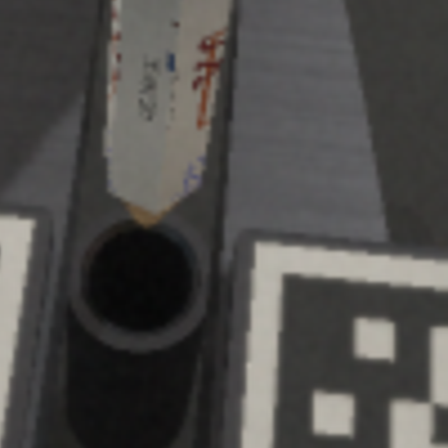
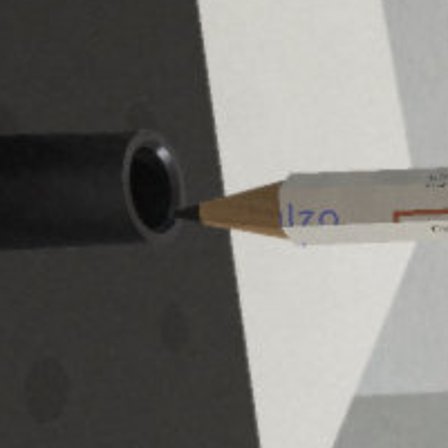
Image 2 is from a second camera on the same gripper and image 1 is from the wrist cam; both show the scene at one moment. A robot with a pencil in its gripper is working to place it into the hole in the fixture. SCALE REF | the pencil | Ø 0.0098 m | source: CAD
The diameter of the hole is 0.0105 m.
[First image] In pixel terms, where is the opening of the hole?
[140, 276]
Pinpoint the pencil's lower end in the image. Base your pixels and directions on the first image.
[145, 225]
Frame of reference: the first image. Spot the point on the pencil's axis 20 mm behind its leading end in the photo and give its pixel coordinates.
[154, 144]
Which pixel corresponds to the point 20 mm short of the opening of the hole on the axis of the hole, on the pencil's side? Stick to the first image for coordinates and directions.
[149, 199]
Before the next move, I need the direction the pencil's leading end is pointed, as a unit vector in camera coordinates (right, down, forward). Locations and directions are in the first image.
[-0.09, 0.58, 0.81]
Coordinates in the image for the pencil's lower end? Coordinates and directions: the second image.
[175, 214]
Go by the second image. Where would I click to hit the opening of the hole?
[156, 187]
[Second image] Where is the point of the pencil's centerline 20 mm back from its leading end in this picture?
[327, 208]
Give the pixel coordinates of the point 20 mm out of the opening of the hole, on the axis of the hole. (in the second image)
[313, 181]
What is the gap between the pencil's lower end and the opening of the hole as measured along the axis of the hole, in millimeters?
0.2
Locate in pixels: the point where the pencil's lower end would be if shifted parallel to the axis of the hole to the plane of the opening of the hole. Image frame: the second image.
[174, 214]
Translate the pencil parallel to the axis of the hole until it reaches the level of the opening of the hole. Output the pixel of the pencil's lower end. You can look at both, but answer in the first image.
[145, 226]
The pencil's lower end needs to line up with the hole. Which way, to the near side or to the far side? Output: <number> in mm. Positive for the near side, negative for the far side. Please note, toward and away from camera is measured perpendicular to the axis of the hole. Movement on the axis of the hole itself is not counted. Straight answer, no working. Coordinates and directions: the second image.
3.7
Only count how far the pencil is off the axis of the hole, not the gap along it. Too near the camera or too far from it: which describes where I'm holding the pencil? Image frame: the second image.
Too far from it.
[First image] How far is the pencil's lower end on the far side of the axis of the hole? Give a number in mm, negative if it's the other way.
5.2
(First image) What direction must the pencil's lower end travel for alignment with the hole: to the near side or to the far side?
Near side
